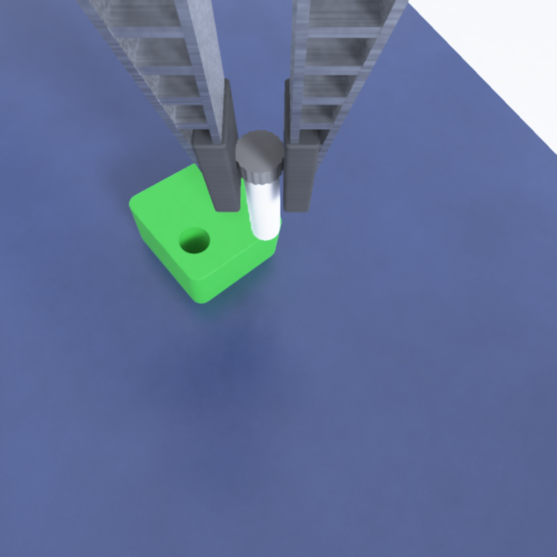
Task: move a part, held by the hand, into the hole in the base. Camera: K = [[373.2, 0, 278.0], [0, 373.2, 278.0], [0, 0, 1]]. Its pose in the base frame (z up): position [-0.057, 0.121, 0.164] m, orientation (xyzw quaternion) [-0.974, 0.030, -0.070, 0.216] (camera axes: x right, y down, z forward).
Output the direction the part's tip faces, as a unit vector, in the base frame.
[0.13, 0.14, -0.98]
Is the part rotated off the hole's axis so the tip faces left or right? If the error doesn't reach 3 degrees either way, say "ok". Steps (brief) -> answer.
Tip at [265, 228]
30 mm back along its center line: [262, 189]
If it were straight, that would be at [274, 177]
The difference has a component of 11.9 px left
At about 3.09 px/mm, that's 11.9 / 3.09 = 3.9 mm
Its rear end leans asin(3.9 / 30) = 7° that way, so its tip points right
Answer: right
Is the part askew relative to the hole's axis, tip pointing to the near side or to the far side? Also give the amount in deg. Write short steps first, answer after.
If it were straight, the part would be seen about 33° from end-on
It's seen about 25° from end-on
Its rear end leans 33 - 25 = 8° to the near side, so its tip points to the far side
Answer: far side, 8 degrees
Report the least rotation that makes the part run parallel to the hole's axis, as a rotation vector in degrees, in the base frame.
[-8, 8, 0]
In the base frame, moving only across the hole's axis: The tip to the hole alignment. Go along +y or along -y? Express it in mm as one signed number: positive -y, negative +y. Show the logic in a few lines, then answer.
Move right ≈ -28.7 mm, along [1.00, -0.04, 0.00]
Move to the far side ≈ 1.7 mm, along [0.04, 1.00, 0.00]
y: -28.7 × -0.04 + 1.7 × 1.0 = 2.8 mm
Answer: -2.8
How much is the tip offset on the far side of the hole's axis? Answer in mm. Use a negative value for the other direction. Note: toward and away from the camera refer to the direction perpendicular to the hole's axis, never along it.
-1.7
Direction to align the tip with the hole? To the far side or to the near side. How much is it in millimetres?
far side, 1.7 mm
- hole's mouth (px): [194, 240]
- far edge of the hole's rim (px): [195, 227]
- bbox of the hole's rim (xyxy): [178, 227, 210, 254]
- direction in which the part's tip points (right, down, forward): [0.00, 0.29, 0.96]
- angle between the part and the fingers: 0 degrees
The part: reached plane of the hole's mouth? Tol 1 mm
no
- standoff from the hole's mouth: 13.3 mm
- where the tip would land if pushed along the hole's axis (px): [262, 245]
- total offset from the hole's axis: 28.8 mm
